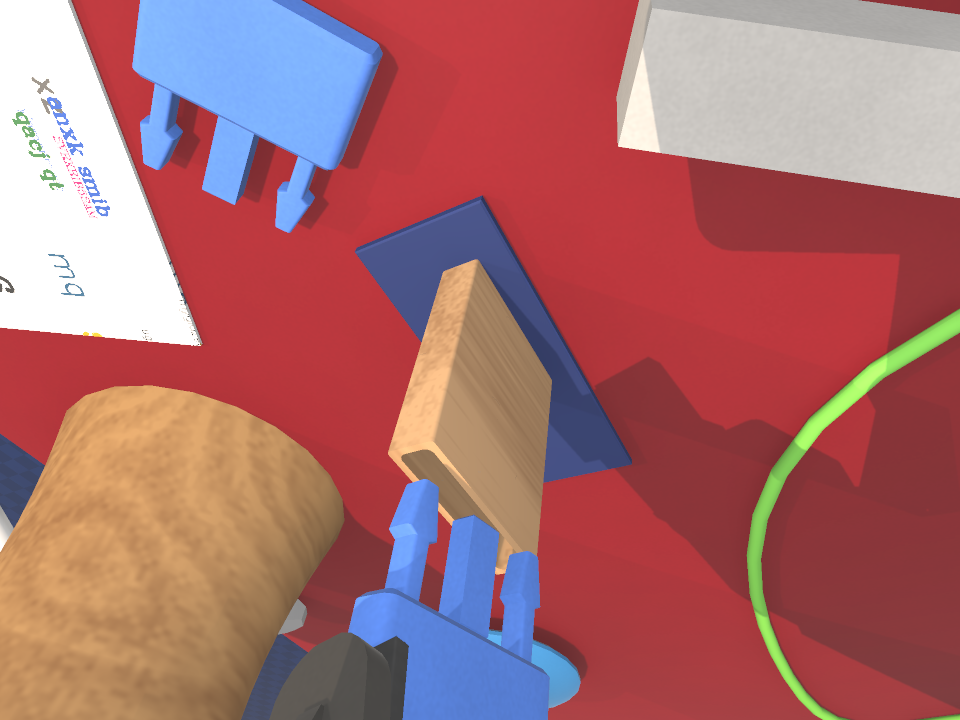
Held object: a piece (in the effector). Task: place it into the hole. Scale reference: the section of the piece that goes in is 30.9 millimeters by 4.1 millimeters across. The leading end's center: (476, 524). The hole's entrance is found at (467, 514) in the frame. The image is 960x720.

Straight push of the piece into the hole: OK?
Not yet. Swing the piece's rear end 7° towards the camera, pivoting on its leading end. Twist it 9° clockwise, as seen from its rear end. Move the piece 1.6 mm left and 2.8 mm away from the camera. Then guide it straight in.
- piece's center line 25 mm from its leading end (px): (453, 703)
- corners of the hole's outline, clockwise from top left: (397, 455), (429, 447), (527, 565), (498, 570)
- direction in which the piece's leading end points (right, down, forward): [0.12, -0.76, 0.64]
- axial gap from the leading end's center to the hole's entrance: 3.2 mm
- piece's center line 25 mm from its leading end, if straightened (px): (448, 695)
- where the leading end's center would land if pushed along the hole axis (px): (479, 506)
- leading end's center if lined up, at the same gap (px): (464, 532)
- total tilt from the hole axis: 7°
